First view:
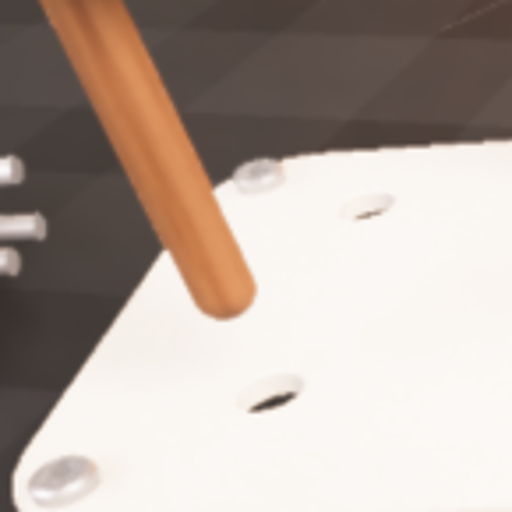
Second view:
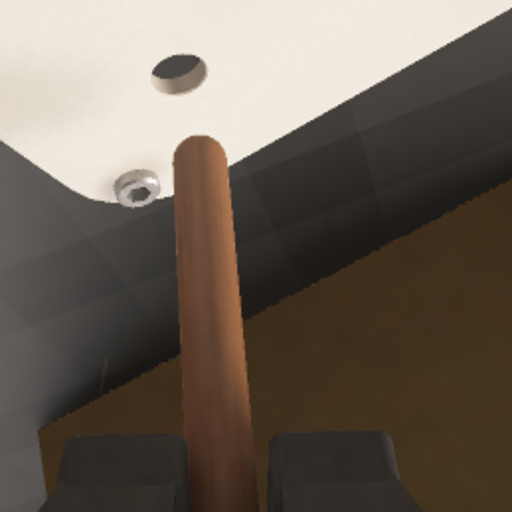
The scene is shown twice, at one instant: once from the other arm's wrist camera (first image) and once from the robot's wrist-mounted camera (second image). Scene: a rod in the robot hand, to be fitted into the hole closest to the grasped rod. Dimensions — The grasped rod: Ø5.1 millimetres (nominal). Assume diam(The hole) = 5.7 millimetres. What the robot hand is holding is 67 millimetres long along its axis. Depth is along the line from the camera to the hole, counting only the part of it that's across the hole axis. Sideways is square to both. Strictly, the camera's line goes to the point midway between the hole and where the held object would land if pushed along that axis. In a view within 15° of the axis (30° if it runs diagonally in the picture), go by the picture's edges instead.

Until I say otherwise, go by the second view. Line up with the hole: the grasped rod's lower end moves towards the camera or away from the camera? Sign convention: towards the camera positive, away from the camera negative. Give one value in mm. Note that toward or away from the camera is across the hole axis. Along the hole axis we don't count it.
0.7

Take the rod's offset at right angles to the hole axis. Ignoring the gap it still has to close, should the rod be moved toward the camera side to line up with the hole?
Yes

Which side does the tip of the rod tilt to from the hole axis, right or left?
right

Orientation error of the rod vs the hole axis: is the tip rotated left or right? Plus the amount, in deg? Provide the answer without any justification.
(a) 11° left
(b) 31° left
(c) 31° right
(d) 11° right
d
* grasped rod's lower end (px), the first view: (236, 315)
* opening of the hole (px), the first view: (270, 390)
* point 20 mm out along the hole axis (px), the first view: (200, 186)
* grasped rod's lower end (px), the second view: (198, 140)
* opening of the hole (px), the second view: (178, 75)
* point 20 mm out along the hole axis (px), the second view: (230, 238)
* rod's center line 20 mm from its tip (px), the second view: (211, 331)
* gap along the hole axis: 8.1 mm
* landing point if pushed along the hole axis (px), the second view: (179, 80)
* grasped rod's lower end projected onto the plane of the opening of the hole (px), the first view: (264, 395)
